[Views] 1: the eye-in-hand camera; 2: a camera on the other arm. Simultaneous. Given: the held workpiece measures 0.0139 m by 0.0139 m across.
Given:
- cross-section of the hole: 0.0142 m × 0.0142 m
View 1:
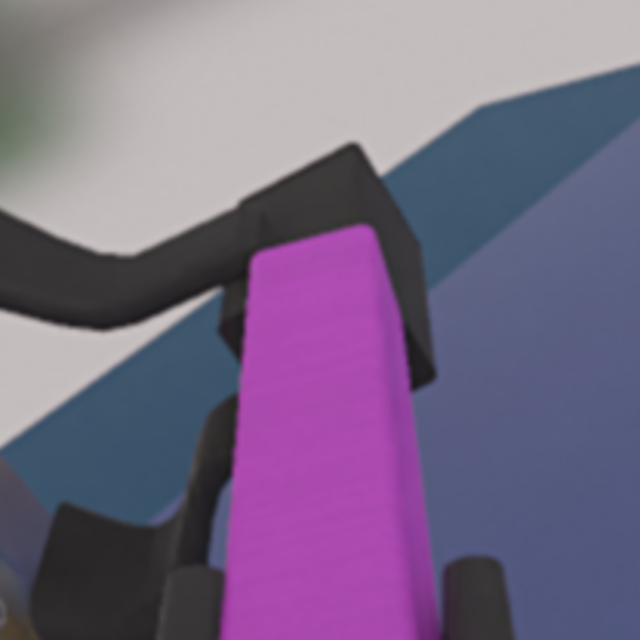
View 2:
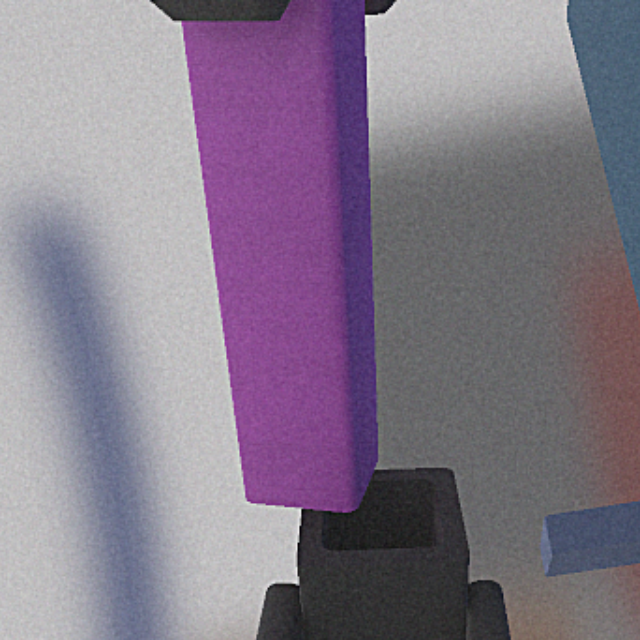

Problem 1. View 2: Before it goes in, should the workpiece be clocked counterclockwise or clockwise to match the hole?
counterclockwise
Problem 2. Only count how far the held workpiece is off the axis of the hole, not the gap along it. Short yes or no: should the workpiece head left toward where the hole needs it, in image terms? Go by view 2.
No
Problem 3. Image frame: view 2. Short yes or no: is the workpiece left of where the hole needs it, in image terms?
Yes
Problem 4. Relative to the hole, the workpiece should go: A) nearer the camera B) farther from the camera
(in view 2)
A
